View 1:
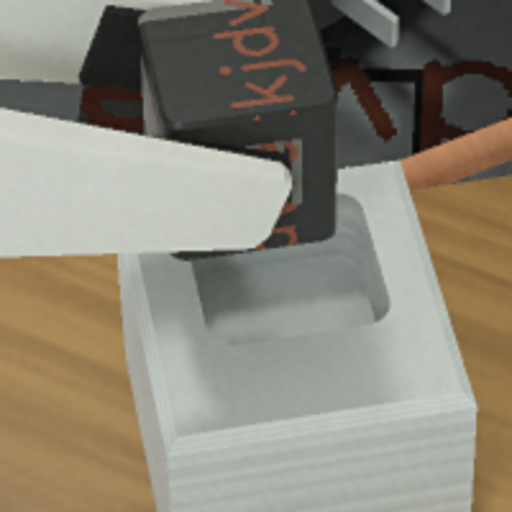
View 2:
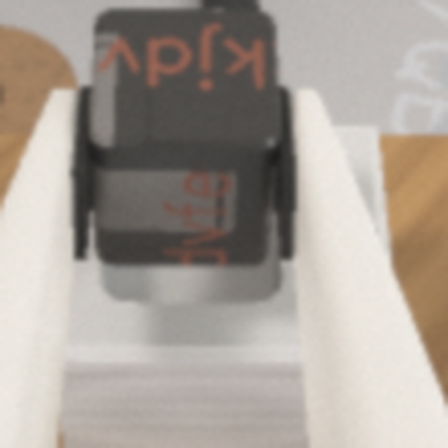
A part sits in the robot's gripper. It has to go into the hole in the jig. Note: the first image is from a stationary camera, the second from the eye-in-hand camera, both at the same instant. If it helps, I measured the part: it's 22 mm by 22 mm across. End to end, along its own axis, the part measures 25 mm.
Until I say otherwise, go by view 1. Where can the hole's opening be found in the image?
[286, 267]

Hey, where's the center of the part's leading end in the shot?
[240, 192]

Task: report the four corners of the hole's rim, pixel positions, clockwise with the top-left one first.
[179, 215], [357, 189], [396, 320], [211, 349]

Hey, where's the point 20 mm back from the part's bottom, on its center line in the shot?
[238, 82]

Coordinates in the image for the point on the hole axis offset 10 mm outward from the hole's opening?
[285, 215]

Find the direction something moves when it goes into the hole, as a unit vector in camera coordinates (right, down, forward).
[-0.01, 0.69, 0.73]

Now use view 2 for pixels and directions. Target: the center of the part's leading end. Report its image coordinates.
[182, 199]

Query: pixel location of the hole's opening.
[191, 228]

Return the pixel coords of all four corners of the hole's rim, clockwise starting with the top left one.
[105, 158], [276, 158], [283, 302], [98, 302]

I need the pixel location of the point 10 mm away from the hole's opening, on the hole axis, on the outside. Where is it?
[191, 184]

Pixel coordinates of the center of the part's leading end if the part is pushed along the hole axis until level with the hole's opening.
[182, 262]

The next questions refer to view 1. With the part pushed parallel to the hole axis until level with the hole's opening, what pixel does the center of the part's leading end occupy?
[242, 266]

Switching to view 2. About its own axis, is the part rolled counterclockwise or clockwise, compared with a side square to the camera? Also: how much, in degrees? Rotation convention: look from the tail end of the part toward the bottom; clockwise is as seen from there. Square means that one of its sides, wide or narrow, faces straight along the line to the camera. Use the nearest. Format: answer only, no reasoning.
counterclockwise, 1°

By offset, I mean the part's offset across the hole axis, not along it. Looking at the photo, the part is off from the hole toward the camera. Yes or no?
Yes

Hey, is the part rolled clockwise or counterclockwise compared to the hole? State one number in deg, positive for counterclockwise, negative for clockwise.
0

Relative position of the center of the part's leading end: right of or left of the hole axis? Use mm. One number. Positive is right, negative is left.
-1

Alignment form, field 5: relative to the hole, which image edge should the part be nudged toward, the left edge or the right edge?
Right edge

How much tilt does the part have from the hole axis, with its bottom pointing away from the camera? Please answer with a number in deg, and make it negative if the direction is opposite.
-1
